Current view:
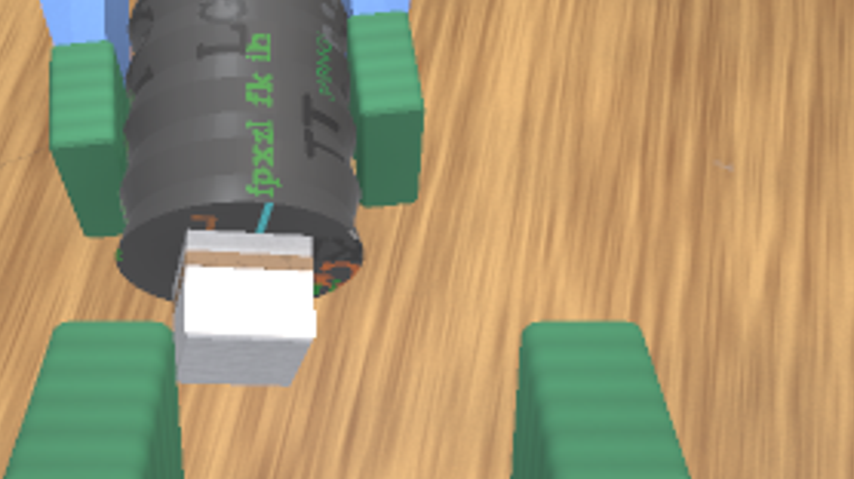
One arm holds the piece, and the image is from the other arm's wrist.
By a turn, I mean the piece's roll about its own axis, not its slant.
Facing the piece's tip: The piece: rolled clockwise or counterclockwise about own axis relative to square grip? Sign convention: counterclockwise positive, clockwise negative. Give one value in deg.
-13

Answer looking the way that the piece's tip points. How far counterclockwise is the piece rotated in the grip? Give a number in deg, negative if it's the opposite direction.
13
